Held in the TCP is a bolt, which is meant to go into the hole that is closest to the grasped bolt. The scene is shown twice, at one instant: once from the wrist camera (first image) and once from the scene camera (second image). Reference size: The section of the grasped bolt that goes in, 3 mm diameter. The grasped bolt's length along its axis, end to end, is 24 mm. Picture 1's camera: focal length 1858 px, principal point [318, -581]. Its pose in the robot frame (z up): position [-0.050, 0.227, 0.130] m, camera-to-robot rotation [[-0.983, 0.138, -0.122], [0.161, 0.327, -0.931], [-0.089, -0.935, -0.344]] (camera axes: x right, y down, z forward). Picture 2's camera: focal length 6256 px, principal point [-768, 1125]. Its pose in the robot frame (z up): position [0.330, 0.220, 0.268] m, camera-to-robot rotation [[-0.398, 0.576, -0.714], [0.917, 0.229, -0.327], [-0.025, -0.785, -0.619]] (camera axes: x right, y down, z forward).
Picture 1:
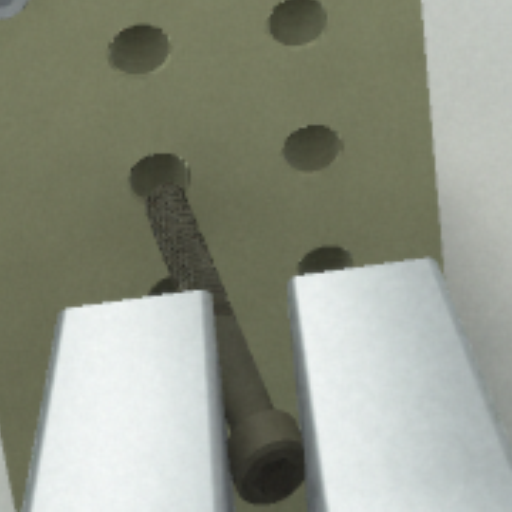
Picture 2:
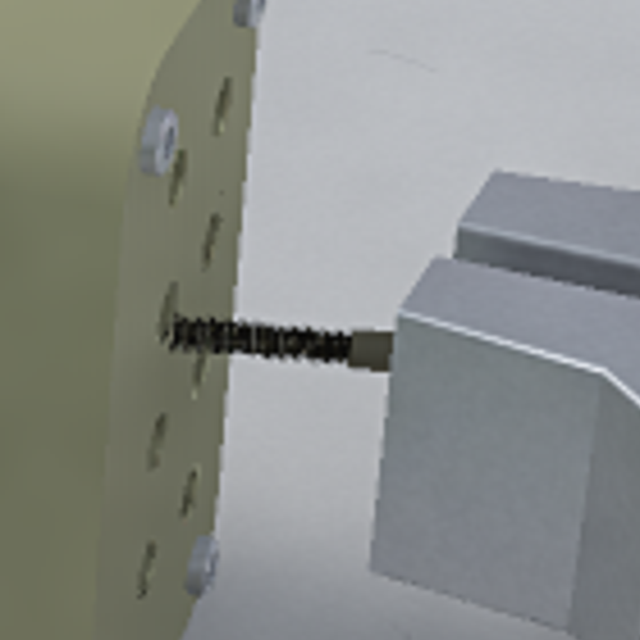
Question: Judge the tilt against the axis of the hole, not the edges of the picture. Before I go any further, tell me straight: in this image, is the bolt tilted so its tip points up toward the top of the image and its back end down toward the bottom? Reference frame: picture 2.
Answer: No
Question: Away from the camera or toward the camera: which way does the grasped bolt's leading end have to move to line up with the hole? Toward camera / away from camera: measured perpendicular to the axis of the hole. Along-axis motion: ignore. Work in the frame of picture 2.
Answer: toward
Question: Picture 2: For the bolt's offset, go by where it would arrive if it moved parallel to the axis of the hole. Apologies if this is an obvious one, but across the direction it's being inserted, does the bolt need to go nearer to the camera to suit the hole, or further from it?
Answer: nearer
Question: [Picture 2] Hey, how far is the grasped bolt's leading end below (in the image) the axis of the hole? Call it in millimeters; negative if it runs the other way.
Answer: 1.2
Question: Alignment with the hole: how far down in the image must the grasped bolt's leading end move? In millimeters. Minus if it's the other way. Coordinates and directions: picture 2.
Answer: -1.2
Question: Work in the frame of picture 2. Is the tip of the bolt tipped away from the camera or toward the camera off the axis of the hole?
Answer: toward
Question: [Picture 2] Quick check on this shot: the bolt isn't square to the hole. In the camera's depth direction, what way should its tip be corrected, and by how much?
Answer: Away from the camera, 9°
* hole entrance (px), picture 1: [158, 179]
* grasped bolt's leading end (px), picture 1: [164, 200]
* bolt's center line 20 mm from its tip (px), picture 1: [254, 423]
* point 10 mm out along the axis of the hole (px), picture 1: [171, 288]
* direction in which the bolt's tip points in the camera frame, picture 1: [-0.34, -0.30, 0.89]
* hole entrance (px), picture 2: [167, 313]
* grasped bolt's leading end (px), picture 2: [172, 331]
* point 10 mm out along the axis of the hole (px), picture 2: [304, 339]
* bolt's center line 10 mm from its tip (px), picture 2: [313, 344]
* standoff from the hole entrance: 0.4 mm
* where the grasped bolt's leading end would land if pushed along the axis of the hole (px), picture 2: [166, 330]
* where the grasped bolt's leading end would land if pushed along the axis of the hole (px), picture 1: [163, 196]
